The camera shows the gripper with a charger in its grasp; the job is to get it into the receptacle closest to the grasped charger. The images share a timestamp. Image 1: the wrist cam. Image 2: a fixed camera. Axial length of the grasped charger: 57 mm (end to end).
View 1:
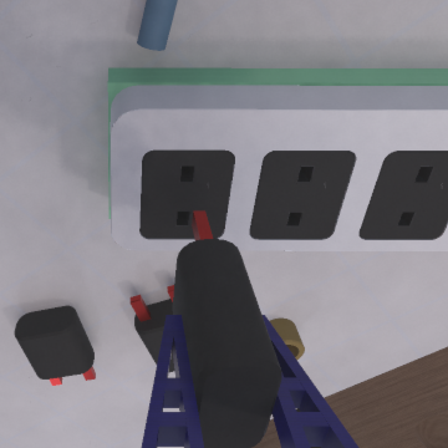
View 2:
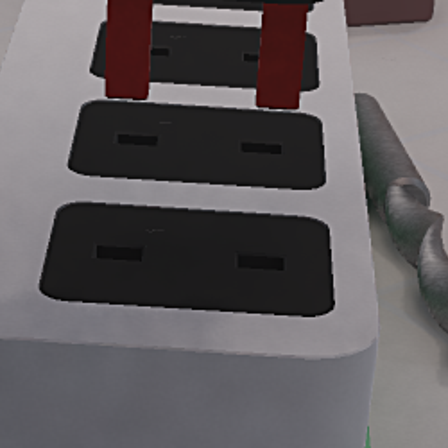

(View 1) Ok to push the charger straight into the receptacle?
Yes. It's lined up and straight, so push it straight in.
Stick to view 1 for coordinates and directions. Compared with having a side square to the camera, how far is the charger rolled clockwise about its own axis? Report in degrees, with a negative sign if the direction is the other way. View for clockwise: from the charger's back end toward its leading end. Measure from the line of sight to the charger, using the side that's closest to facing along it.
15
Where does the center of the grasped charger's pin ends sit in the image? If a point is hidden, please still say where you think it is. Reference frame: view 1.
[195, 242]
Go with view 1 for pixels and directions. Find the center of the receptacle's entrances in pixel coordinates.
[185, 197]
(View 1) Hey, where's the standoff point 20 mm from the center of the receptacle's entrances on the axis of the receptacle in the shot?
[192, 231]
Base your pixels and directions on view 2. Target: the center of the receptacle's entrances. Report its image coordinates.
[189, 256]
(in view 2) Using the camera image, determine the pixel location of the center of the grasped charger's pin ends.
[201, 100]
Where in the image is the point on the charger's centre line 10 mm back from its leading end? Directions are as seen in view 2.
[205, 33]
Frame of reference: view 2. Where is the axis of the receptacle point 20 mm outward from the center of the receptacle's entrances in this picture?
[197, 133]
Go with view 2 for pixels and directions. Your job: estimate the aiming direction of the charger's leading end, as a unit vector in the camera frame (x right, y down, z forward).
[-0.06, 0.82, 0.57]
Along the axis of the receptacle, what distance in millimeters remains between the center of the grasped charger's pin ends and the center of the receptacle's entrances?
25 mm
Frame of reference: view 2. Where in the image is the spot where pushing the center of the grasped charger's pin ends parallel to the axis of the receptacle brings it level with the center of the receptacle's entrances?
[192, 256]
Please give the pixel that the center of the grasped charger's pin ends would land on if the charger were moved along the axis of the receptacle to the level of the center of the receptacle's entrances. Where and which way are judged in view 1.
[185, 198]
